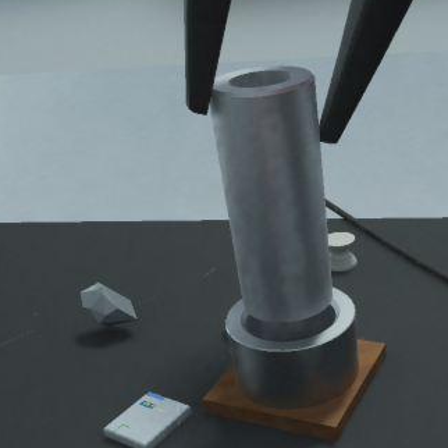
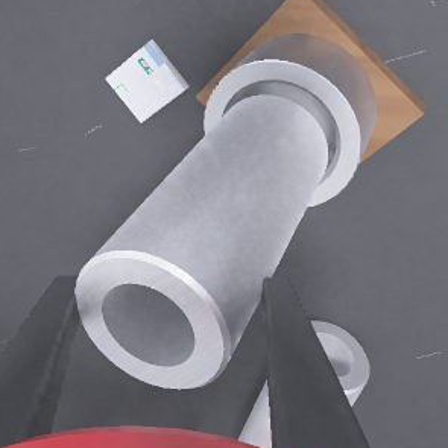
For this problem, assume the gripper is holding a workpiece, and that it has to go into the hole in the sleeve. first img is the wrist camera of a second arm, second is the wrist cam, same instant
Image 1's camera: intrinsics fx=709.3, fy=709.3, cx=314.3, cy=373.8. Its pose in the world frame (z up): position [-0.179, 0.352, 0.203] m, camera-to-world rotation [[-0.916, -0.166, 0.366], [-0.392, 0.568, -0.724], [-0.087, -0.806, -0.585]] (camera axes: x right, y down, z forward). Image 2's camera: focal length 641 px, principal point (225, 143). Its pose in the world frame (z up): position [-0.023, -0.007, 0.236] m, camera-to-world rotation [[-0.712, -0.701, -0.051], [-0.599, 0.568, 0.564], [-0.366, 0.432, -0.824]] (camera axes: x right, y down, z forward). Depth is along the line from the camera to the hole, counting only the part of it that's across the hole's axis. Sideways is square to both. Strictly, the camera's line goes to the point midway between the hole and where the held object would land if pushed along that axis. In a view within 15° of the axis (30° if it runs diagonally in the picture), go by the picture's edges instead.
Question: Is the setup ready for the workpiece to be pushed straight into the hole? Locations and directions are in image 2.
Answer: Yes. It's lined up and straight, so push it straight in.
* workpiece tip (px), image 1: (288, 298)
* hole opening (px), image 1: (290, 313)
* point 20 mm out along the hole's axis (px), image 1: (285, 274)
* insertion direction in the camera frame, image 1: [0.09, 0.81, 0.58]
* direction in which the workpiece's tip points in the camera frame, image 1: [0.09, 0.81, 0.59]
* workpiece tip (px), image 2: (271, 148)
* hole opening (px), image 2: (278, 138)
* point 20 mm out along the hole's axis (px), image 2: (260, 164)
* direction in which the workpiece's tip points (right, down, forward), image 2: [0.37, -0.43, 0.82]
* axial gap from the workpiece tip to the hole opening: 8.0 mm
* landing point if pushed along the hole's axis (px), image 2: (278, 138)
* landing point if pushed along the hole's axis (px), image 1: (290, 313)
